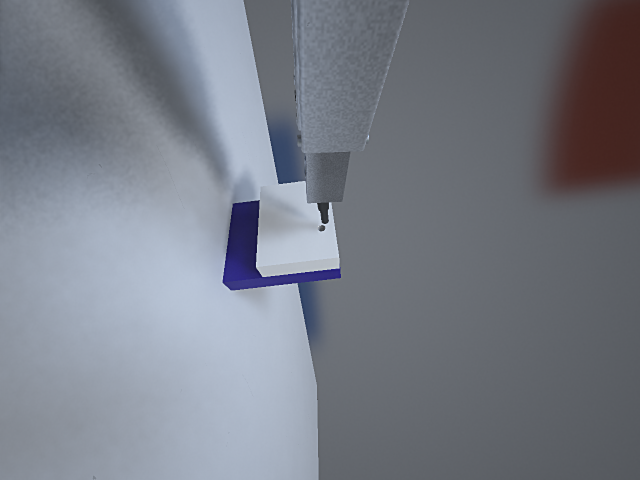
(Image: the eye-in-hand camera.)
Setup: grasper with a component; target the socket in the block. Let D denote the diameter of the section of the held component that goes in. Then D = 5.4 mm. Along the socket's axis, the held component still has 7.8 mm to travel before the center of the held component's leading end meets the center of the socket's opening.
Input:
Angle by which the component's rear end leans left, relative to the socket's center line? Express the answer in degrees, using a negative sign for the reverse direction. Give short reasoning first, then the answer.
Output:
Tip at (325, 221)
10 mm back along its center line: (324, 212)
If it were straight, that would be at (324, 212)
The difference has a component of 0.0 px left
At about 1.45 px/mm, that's 0.0 / 1.45 = 0.0 mm
Its rear end leans asin(0.0 / 10) = 0° that way
Final answer: 0

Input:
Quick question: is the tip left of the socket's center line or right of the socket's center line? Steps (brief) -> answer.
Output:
Tip at (325, 221), socket at (321, 228)
Gap along the axis ≈ 7.8 mm
Pushed straight in, it lands at (325, 227)
Its miss has a component of 4.4 px right
Scale that way ≈ 1.33 px/mm
Offset = 4.4 / 1.33 = 3.3 mm
Final answer: Right

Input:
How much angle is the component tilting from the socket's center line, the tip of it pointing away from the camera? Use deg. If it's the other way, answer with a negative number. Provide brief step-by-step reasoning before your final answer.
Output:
If it were straight, the component would be seen about 37° from end-on
It's seen about 40° from end-on
Its rear end leans 40 - 37 = 3° away from the camera, so its tip points toward the camera
Final answer: -3
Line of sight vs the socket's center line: 35°
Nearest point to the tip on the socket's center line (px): (320, 221)
